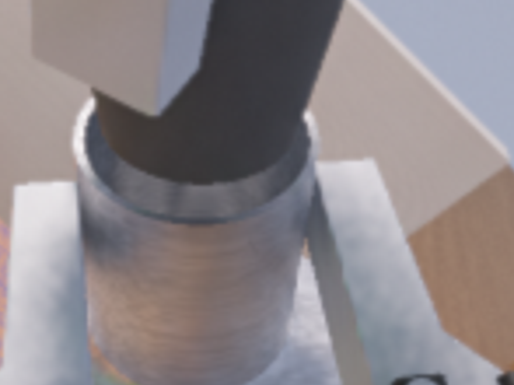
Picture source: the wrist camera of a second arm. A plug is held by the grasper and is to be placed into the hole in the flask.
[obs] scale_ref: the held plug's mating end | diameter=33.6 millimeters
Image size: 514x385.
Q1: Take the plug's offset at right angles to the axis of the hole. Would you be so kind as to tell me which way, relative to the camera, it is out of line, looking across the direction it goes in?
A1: Toward the camera

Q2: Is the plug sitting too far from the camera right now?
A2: No

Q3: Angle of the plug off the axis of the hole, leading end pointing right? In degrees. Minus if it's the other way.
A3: 0
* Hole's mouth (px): [196, 135]
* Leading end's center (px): [199, 115]
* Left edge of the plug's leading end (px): [99, 111]
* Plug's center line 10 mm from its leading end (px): [201, 55]
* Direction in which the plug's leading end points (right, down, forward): [0.02, 0.70, 0.72]
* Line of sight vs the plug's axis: 50°
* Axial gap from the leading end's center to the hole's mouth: 10 mm
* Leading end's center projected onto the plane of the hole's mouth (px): [196, 165]
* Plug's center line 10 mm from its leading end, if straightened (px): [201, 56]
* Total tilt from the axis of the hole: 1°
